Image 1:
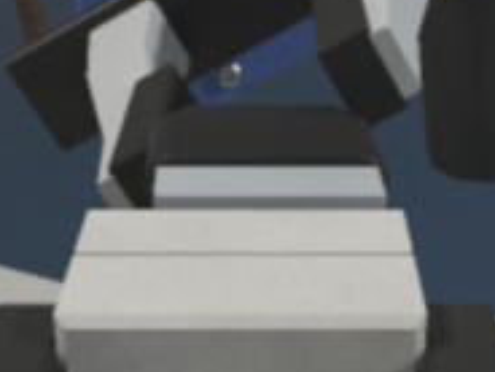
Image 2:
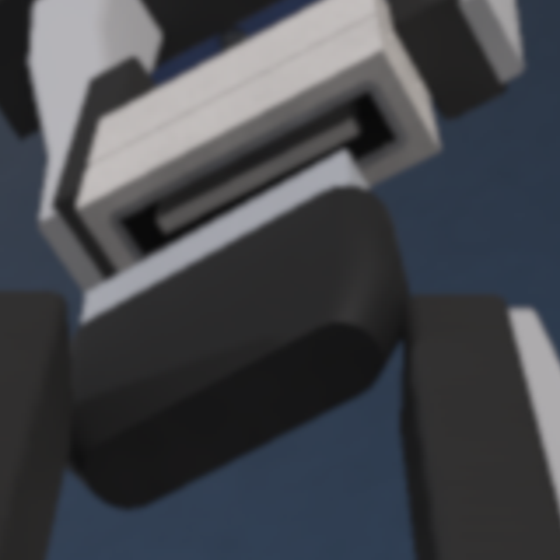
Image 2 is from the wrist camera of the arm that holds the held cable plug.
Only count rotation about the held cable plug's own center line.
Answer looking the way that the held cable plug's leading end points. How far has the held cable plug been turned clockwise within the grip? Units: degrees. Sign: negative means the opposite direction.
-31

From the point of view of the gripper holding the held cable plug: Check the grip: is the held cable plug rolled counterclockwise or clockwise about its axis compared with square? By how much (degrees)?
Counterclockwise, 31 degrees

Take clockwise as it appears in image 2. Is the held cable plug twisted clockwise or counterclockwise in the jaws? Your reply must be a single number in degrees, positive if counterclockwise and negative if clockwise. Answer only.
31
